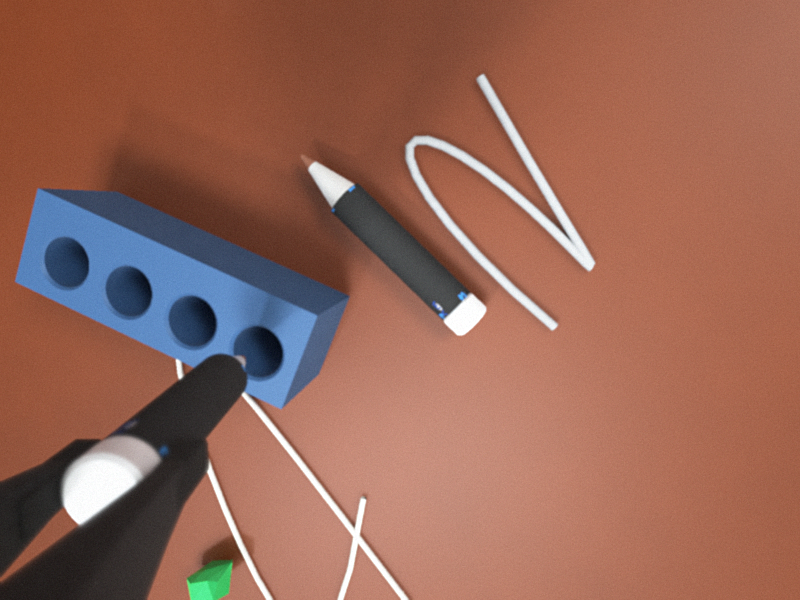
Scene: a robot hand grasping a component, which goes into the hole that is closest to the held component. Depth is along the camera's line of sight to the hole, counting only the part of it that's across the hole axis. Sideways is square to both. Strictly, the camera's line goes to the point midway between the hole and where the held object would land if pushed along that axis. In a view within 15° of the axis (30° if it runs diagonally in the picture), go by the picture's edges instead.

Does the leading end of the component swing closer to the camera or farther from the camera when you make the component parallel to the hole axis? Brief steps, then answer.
Leading end at (243, 357)
50 mm back along its center line: (192, 408)
If it were straight, that would be at (157, 407)
The difference has a component of 26.7 px closer to the camera
At about 3.33 px/mm, that's 26.7 / 3.33 = 8.0 mm
Its rear end leans asin(8.0 / 50) = 9° that way, so its leading end points farther from the camera
Answer: Closer
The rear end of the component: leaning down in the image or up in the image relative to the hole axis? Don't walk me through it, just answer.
Down
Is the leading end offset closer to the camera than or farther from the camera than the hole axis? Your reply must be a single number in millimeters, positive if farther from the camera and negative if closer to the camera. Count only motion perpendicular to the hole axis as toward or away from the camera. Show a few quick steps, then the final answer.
Leading end at (243, 357), hole at (256, 352)
Gap along the axis ≈ 6.3 mm
Pushed straight in, it lands at (250, 353)
Its miss has a component of 5.1 px farther from the camera
Scale that way ≈ 2.53 px/mm
Offset = 5.1 / 2.53 = 2.0 mm
Answer: +2.0
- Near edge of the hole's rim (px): (277, 340)
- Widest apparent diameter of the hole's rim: 53 px
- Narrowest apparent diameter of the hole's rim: 48 px
